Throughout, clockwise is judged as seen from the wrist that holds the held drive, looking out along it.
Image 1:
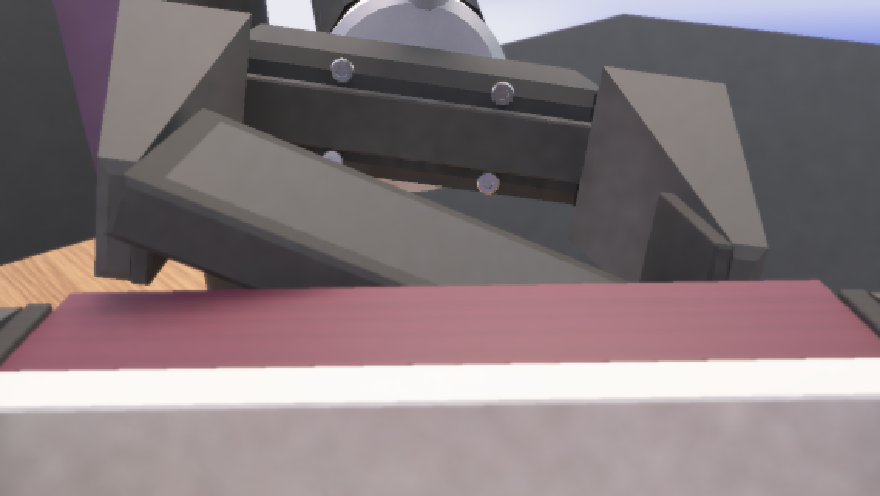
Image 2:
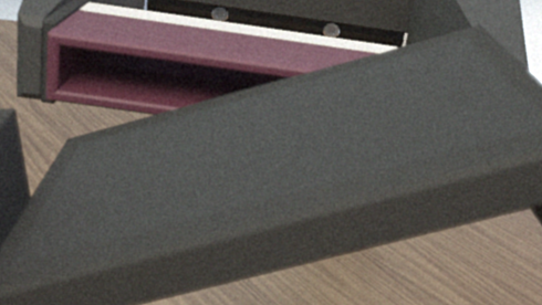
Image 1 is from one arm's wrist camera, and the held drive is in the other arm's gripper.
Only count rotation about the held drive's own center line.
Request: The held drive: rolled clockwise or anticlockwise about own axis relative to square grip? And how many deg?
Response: anticlockwise, 15°
